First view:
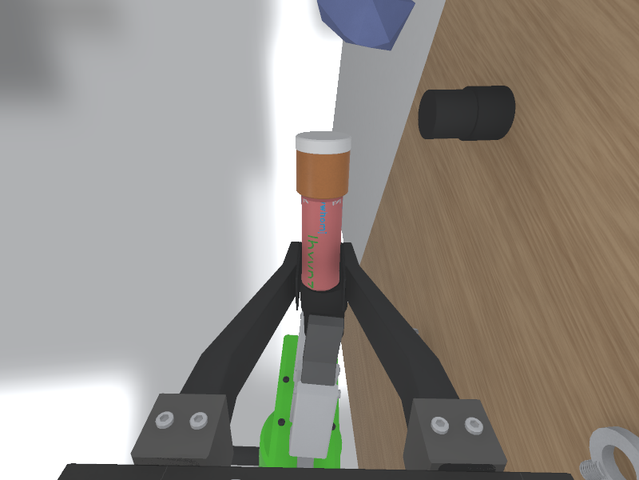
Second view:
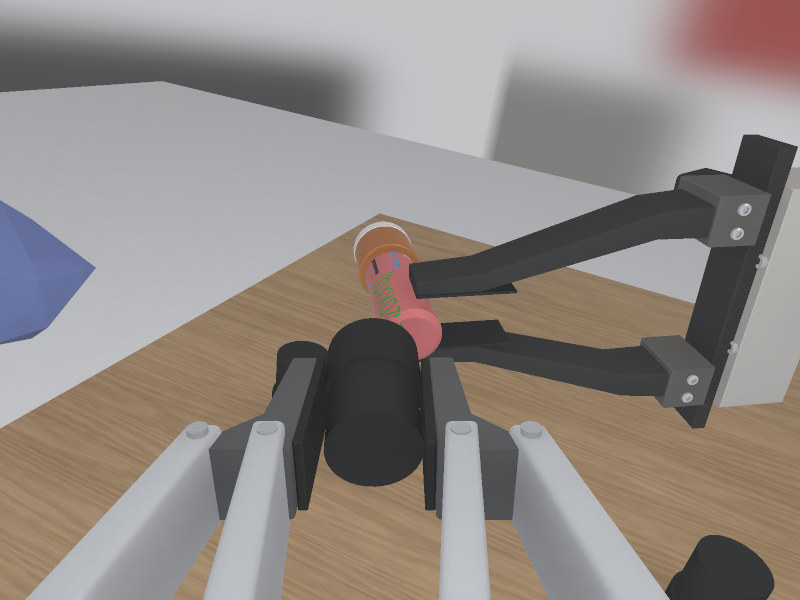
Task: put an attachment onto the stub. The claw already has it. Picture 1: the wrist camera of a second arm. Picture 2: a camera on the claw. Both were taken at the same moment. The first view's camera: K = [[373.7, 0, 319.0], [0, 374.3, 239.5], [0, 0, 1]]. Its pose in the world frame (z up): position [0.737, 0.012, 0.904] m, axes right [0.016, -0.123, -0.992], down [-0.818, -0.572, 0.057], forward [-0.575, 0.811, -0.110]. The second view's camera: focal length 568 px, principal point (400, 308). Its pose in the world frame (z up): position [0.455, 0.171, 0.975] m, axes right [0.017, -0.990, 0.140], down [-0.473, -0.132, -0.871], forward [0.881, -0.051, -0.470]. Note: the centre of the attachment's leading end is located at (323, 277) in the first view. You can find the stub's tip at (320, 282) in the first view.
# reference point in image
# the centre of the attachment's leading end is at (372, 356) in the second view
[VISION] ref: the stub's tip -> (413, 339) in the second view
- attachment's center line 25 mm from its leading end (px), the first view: (324, 311)
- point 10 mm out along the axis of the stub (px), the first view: (320, 298)
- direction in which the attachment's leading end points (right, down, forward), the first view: [-0.01, -0.85, -0.52]
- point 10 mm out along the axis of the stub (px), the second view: (419, 356)
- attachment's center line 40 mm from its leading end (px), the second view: (374, 449)
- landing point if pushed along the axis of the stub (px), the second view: (371, 347)
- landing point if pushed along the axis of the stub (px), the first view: (324, 270)
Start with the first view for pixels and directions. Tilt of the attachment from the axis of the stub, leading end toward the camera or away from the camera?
toward
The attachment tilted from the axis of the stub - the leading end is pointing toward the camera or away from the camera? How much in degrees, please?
toward, 6°
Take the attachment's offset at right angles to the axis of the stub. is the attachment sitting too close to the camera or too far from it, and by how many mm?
too far from the camera, 13.3 mm
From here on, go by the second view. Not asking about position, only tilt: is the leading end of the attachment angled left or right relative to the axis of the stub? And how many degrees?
right, 6°
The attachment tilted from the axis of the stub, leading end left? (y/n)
no
